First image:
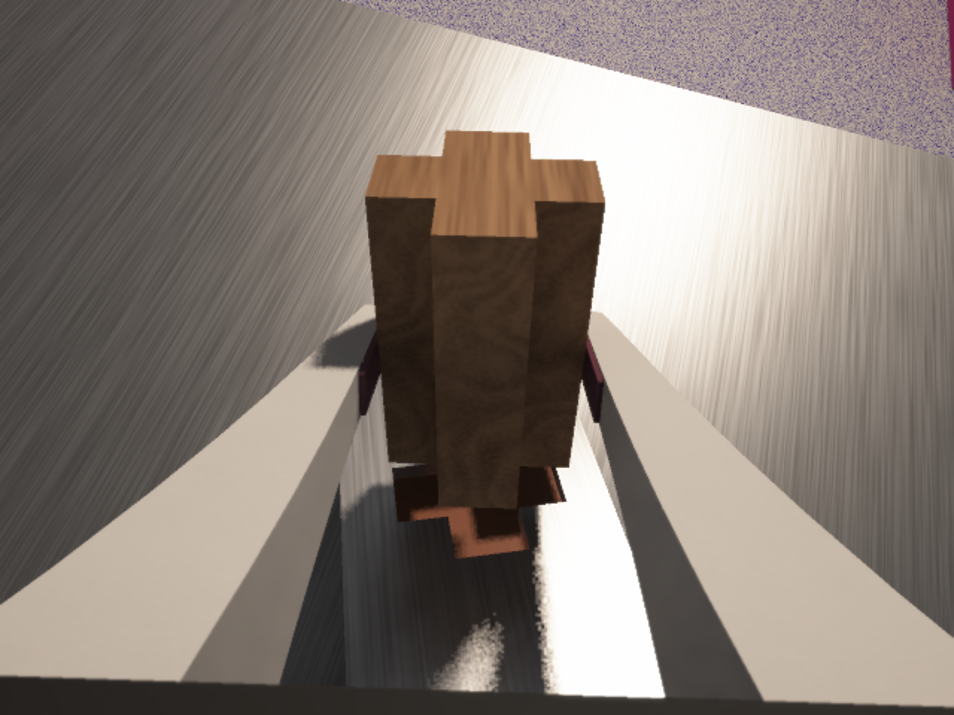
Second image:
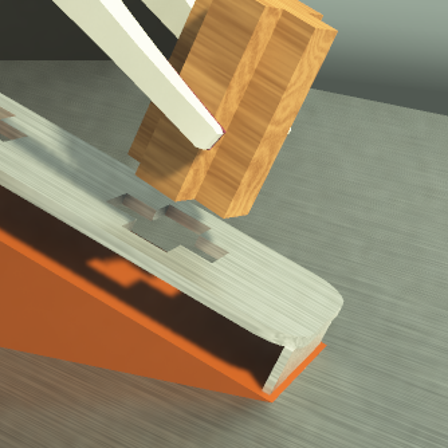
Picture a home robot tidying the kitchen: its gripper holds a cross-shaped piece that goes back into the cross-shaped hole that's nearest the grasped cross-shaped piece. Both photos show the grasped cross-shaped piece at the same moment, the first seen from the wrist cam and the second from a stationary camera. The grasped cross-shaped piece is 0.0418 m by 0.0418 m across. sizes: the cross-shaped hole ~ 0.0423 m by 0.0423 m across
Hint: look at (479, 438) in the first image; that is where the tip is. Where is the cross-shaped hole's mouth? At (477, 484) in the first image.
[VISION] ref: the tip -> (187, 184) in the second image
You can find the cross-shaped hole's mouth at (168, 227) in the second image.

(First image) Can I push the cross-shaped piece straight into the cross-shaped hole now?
No. Turn the cross-shaped piece 11° counterclockwise, as seen from its rear end. Then slide it straight in.
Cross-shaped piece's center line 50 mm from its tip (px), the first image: (483, 261)
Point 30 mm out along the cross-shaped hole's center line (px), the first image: (480, 398)
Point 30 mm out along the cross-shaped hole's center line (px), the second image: (203, 149)
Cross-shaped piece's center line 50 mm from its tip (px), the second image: (250, 49)
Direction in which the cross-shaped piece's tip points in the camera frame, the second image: [-0.43, 0.82, 0.37]
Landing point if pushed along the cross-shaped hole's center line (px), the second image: (168, 227)
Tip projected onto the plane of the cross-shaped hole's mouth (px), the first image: (478, 484)
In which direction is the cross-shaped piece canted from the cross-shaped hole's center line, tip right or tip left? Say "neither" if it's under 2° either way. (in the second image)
neither
